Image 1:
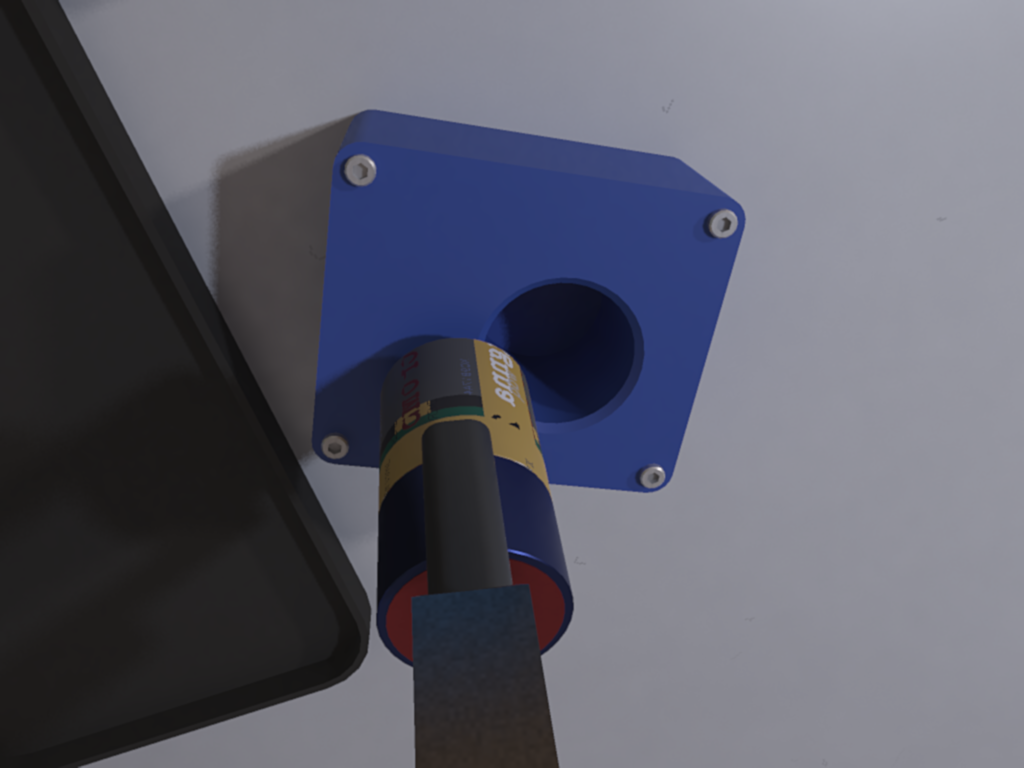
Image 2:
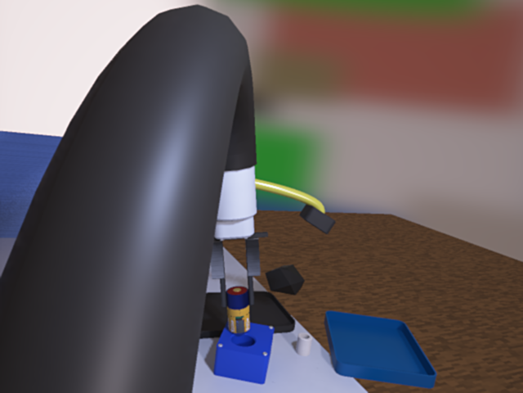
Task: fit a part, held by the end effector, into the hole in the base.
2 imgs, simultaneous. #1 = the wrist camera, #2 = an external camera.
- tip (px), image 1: (454, 398)
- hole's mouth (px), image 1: (560, 359)
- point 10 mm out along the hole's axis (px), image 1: (566, 378)
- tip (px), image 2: (239, 327)
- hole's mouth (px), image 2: (243, 339)
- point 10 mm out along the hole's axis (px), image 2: (243, 333)
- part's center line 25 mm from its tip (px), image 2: (238, 312)
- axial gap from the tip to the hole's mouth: 5 mm
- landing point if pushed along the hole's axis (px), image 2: (239, 330)
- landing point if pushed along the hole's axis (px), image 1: (454, 389)

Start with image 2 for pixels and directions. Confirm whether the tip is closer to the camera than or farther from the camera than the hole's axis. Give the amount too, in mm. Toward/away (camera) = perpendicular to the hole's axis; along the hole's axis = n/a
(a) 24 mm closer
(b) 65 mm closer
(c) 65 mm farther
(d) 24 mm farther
d

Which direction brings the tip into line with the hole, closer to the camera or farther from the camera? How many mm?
24 mm closer

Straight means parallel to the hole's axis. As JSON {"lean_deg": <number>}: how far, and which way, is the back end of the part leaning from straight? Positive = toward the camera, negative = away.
{"lean_deg": 2}

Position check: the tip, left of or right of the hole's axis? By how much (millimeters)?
8 mm left

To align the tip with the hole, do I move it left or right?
right

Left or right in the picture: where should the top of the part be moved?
Right

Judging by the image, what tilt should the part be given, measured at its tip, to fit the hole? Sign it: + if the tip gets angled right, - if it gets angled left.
-10°

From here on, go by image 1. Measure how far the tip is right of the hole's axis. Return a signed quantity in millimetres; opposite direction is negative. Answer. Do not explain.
-25

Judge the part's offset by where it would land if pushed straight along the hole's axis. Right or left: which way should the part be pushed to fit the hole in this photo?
It should be pushed to the right.

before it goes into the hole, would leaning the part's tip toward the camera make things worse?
yes
